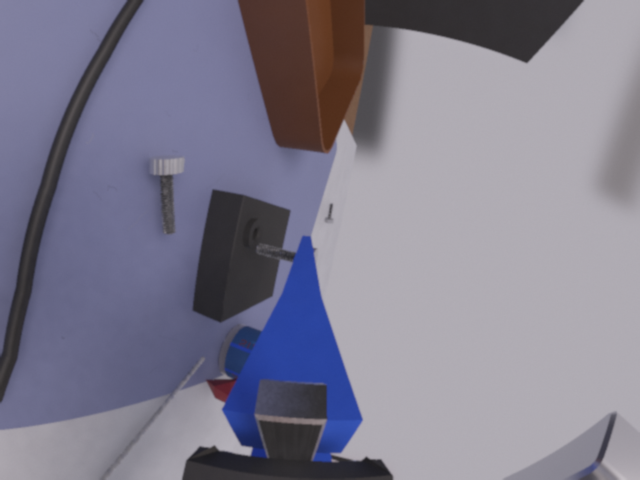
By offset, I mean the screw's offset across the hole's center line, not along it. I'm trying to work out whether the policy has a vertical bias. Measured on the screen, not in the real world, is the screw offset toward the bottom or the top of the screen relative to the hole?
Bottom
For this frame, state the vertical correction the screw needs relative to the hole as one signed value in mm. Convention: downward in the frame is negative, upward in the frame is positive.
+7.2 mm
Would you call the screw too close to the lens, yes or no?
Yes
